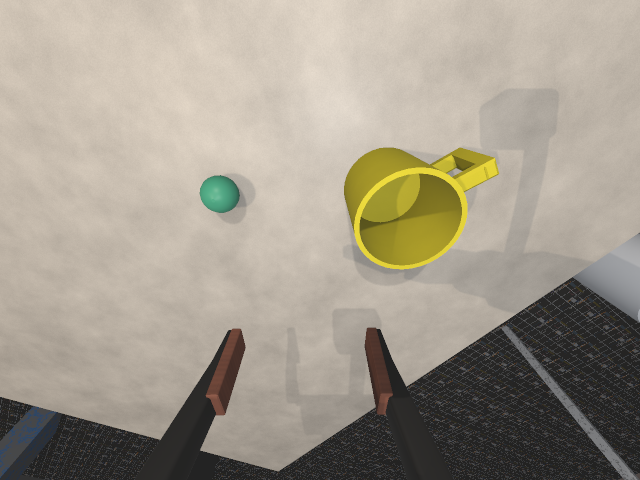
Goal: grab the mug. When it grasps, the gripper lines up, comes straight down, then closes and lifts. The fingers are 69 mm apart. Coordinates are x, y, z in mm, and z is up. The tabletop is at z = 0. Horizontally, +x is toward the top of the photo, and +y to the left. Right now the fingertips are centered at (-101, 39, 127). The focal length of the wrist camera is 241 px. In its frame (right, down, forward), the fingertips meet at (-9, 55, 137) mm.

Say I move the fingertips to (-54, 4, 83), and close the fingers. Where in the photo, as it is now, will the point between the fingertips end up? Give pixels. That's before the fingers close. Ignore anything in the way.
(361, 227)

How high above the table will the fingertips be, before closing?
83 mm

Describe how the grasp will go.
The fingers miss it, and close on air.

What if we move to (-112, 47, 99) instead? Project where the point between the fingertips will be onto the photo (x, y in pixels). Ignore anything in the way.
(295, 313)

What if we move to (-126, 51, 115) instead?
(288, 346)
